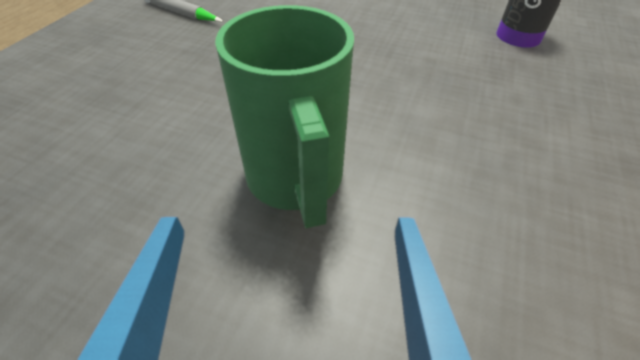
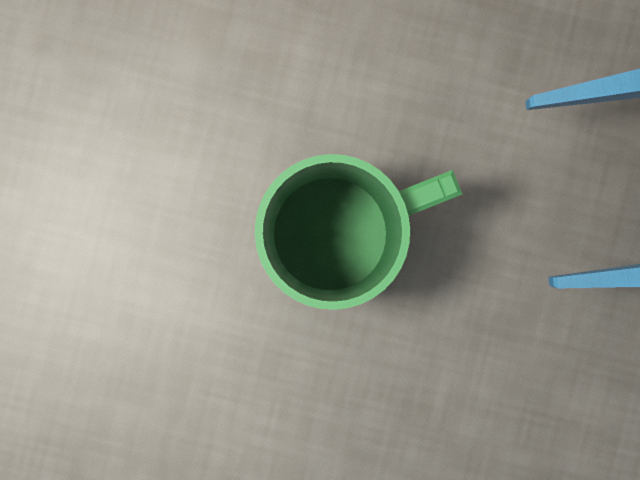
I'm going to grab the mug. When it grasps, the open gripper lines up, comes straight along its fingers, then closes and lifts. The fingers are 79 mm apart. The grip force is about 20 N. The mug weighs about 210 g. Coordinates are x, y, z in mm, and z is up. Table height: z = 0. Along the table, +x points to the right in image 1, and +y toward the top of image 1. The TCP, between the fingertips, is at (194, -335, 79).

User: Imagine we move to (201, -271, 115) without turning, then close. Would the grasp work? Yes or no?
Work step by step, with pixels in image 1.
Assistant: Open fingertips: (212, 42) and (406, 43)
Their height above the table: 115 mm
Way in: clear.
Between the pads: nothing. They close 9 mm to the side of it.
Answer: No
